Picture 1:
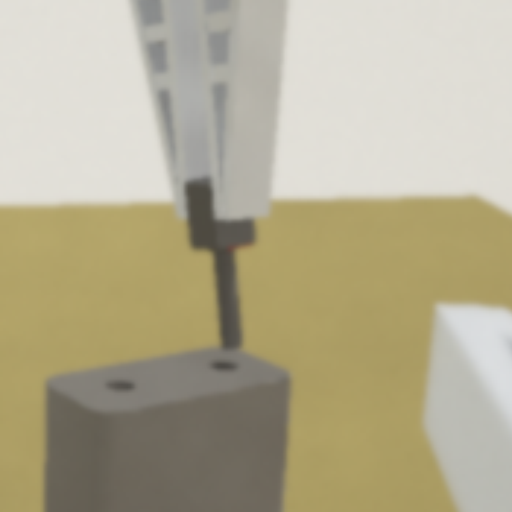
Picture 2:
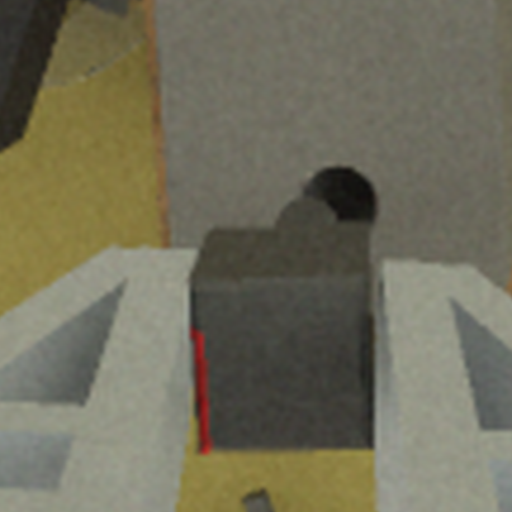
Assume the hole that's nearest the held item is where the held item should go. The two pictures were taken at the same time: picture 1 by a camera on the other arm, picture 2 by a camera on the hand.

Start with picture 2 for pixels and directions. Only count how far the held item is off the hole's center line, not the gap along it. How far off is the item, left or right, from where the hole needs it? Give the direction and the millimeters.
1.3 mm left
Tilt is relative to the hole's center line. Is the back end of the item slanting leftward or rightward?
It slants rightward.
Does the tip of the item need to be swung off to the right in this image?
Yes.
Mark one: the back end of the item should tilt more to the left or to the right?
left
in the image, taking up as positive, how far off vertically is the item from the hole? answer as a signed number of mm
-0.7 mm
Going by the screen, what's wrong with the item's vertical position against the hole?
It's low
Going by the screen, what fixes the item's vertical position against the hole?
Bring it higher
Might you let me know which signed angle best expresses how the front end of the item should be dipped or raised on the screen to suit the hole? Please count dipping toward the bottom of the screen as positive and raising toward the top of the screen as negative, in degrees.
-3°
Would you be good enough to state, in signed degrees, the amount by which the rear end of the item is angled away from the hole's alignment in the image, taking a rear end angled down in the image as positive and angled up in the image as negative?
-3°
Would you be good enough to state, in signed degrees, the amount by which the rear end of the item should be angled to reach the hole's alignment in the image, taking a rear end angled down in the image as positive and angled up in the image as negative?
+3°
